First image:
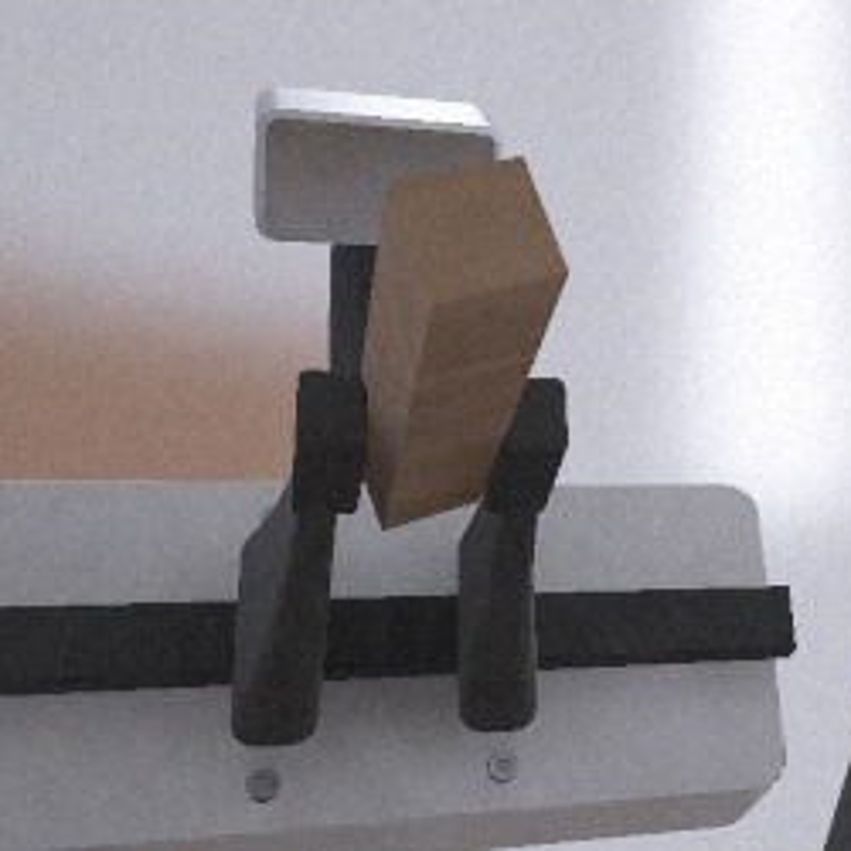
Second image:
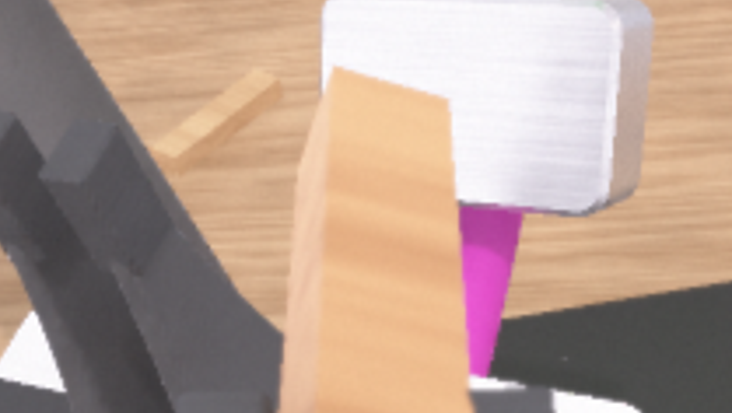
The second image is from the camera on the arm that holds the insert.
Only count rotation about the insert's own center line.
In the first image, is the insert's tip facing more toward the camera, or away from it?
toward

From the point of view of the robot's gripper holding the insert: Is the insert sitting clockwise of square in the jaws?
yes
